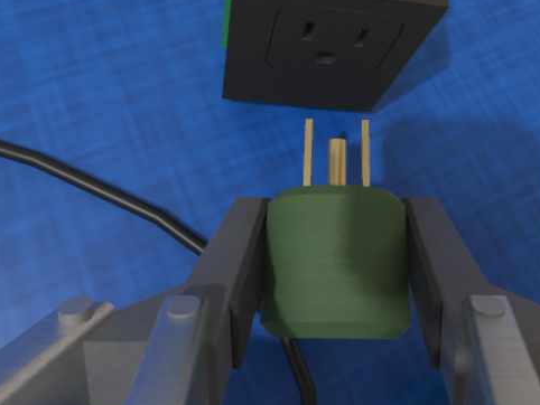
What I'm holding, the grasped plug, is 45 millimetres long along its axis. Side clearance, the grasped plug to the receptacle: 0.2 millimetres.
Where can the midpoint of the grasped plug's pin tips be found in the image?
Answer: [337, 131]
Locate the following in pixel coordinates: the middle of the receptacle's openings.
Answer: [331, 46]
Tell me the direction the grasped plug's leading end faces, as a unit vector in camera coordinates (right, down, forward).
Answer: [0.01, -0.90, 0.44]
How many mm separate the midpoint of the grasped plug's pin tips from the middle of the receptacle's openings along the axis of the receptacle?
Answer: 18.1 mm
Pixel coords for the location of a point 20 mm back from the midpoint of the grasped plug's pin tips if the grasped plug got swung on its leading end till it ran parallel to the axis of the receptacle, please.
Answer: [337, 214]
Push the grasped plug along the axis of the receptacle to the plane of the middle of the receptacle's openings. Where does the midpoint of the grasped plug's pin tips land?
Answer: [336, 65]
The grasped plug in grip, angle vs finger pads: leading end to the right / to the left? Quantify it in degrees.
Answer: Right, 1°
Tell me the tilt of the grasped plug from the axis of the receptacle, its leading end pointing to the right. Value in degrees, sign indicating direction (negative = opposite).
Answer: 1
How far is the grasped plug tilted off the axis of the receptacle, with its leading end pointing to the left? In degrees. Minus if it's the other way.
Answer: -1
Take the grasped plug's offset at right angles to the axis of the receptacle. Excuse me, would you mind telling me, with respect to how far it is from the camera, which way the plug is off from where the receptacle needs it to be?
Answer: Too far from the camera
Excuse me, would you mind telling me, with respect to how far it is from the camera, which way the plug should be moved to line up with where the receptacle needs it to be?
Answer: Nearer the camera
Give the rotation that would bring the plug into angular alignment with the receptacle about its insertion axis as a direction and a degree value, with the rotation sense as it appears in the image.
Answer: clockwise 14 deg
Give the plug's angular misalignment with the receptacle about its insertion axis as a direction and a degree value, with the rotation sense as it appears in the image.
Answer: anticlockwise 14 deg
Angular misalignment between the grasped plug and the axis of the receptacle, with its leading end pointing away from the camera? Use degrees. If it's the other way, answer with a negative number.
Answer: 0
